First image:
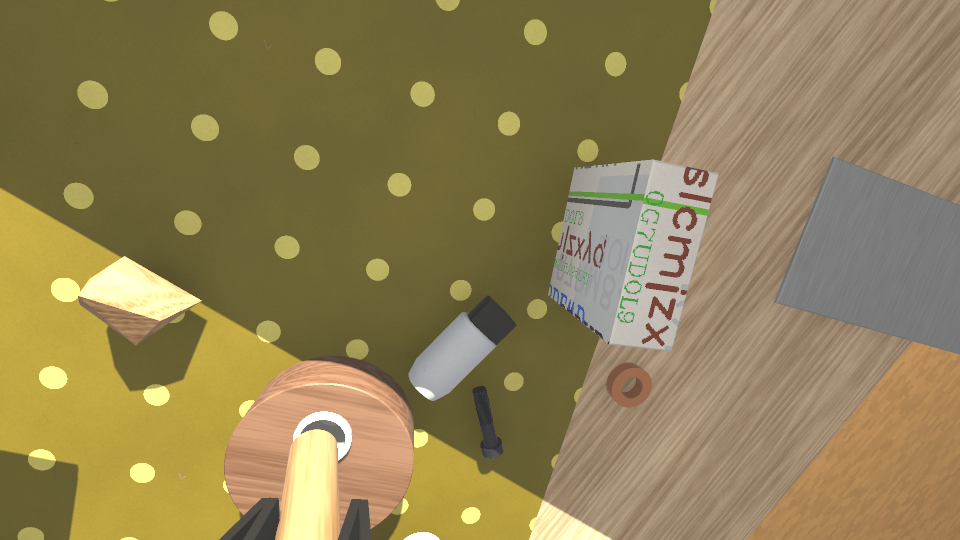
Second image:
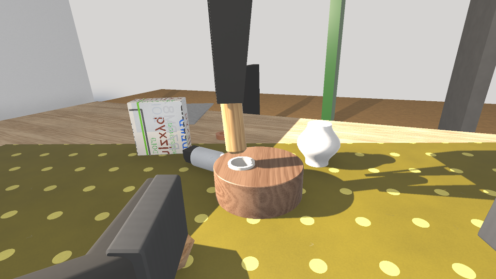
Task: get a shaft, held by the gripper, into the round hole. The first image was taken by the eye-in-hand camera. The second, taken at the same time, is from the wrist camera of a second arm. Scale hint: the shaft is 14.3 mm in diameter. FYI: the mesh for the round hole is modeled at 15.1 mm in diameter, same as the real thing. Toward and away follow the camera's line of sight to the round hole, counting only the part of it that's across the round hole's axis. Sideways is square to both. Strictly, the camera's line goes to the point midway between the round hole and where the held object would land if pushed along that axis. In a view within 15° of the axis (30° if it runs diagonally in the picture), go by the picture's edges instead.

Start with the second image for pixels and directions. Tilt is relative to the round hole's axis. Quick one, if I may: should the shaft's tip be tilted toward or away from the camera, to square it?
Away

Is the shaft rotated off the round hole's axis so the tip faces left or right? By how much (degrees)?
4° right

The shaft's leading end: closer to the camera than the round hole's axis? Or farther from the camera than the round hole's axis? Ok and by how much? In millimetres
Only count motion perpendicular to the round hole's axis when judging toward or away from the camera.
1 mm closer

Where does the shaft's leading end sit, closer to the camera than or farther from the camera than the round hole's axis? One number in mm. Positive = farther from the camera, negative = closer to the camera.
-1
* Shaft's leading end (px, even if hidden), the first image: (314, 447)
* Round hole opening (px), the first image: (322, 440)
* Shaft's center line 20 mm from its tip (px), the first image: (311, 487)
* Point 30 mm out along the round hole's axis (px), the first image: (299, 505)
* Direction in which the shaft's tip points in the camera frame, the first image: [-0.34, -0.16, 0.93]
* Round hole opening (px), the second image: (241, 161)
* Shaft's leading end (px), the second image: (236, 152)
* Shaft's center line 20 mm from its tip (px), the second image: (233, 123)
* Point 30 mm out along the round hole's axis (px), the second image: (239, 121)
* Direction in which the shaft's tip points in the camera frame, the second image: [0.10, 0.98, 0.18]
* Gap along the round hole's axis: 8 mm
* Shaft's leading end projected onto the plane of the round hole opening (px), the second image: (237, 162)
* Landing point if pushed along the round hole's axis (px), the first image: (319, 432)
